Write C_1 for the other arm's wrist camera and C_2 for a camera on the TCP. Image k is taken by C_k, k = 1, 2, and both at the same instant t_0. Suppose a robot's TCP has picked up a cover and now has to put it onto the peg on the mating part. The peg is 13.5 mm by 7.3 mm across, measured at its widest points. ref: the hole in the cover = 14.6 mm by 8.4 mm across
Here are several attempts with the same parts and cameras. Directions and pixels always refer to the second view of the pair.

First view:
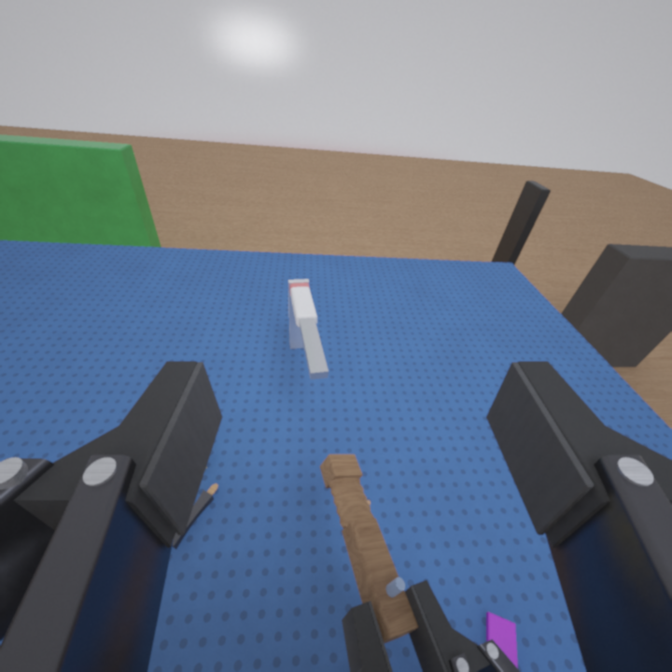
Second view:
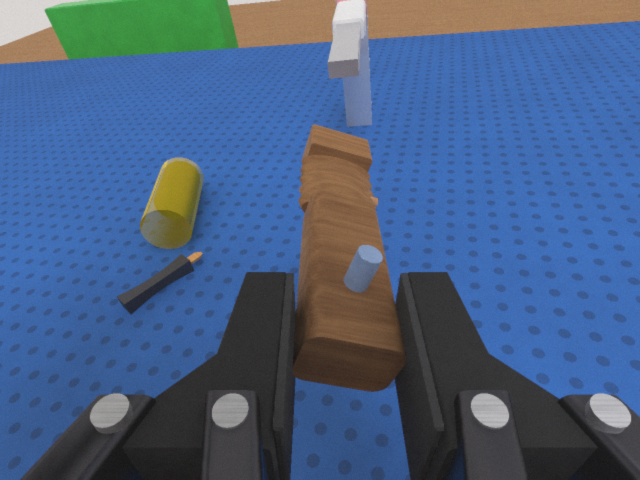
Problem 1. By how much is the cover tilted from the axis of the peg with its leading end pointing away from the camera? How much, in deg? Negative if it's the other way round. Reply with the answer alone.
+2

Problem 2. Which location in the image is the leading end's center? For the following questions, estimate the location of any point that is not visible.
[334, 149]

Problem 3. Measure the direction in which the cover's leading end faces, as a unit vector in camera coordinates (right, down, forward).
[0.00, -0.63, 0.78]

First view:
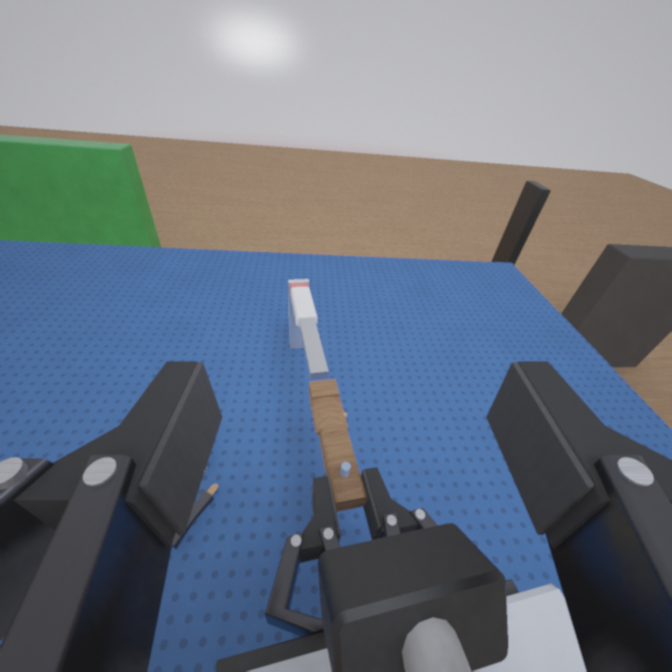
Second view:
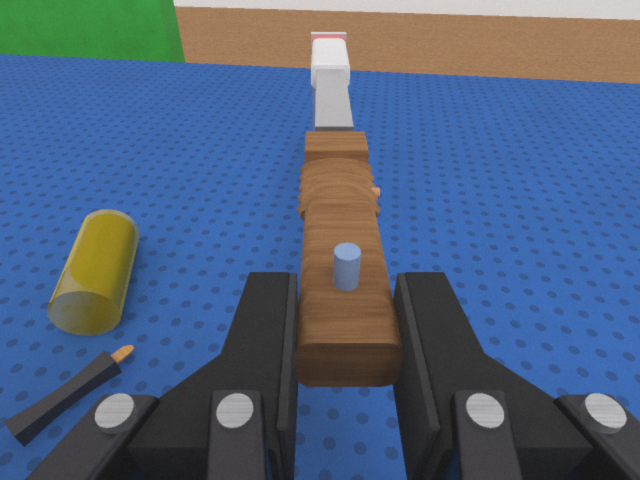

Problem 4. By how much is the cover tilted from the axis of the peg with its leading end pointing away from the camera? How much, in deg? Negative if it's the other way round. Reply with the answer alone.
0

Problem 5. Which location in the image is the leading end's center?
[334, 149]

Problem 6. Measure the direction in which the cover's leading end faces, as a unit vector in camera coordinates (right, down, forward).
[0.00, -0.63, 0.78]
